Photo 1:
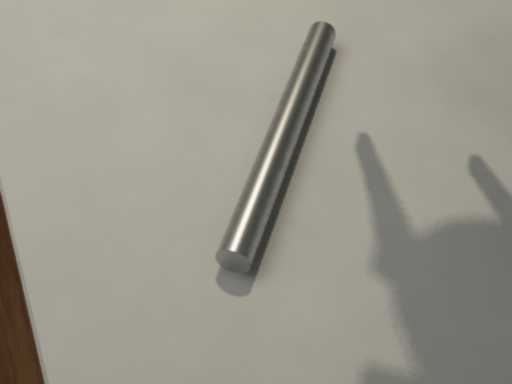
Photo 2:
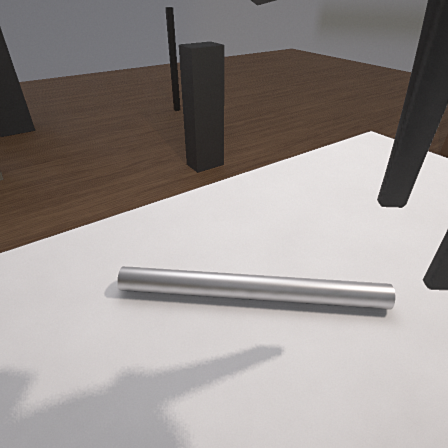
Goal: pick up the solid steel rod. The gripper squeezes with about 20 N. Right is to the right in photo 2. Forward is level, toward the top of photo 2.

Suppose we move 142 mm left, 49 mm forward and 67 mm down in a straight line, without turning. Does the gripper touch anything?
No
